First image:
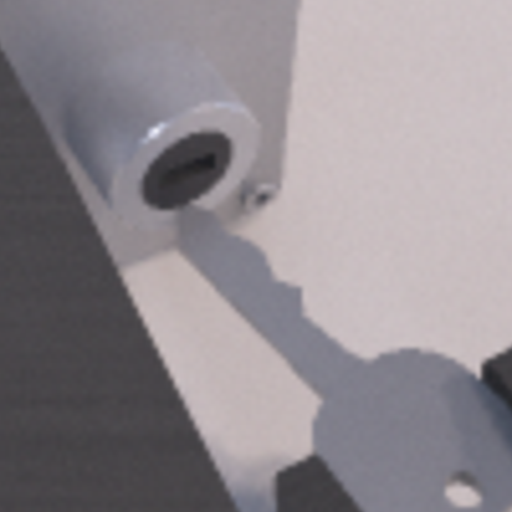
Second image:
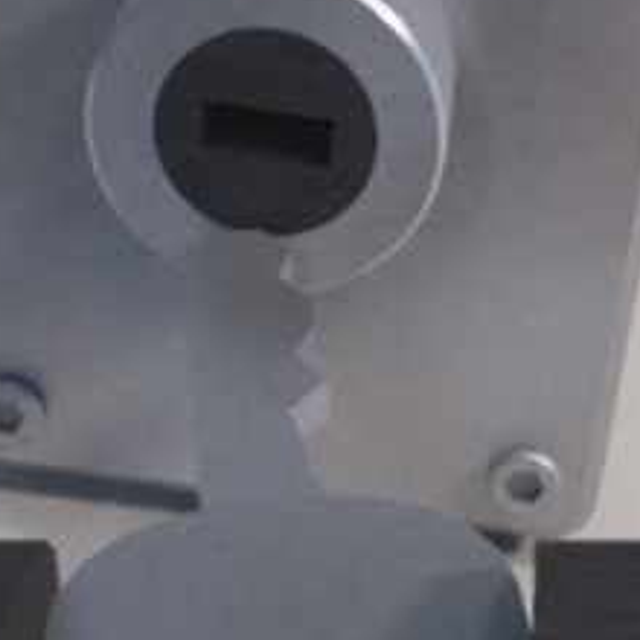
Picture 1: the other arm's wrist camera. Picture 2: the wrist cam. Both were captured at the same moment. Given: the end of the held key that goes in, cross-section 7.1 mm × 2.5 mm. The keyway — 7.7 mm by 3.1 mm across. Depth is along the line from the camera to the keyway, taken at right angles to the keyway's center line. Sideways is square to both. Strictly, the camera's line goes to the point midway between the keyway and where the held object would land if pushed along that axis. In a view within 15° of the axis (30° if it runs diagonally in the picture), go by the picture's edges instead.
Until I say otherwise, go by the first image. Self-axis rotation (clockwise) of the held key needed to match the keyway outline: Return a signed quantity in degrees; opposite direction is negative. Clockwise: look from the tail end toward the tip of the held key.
9

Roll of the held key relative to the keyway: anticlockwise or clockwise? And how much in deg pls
9° anticlockwise

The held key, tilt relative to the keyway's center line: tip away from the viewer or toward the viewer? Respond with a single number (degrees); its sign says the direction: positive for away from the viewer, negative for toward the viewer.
-7

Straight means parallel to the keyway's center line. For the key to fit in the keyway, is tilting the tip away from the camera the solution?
Yes

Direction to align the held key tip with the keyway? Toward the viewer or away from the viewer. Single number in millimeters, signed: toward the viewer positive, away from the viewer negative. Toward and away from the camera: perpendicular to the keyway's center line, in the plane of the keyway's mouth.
6

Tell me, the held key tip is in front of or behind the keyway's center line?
Behind

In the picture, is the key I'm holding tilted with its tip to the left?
Yes

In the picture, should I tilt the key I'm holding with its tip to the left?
No

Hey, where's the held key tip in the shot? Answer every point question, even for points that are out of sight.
[183, 213]

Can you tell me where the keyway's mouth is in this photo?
[187, 170]

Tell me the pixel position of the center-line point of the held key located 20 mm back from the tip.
[293, 324]

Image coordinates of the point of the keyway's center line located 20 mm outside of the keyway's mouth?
[275, 289]

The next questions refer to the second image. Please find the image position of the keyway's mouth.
[266, 134]

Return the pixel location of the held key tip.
[243, 248]

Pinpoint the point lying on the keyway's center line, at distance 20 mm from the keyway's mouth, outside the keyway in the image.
[220, 274]

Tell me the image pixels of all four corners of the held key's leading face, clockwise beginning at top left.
[223, 231], [260, 228], [262, 265], [226, 268]

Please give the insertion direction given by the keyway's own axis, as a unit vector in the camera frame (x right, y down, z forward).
[-0.05, -0.45, 0.89]

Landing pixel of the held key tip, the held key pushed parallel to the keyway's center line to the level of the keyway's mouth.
[244, 245]

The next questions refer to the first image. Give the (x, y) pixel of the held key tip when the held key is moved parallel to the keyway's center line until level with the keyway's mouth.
[181, 210]

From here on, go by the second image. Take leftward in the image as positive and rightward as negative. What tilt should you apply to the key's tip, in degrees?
-11°

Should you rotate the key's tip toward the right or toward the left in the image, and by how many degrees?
Toward the right, 11°
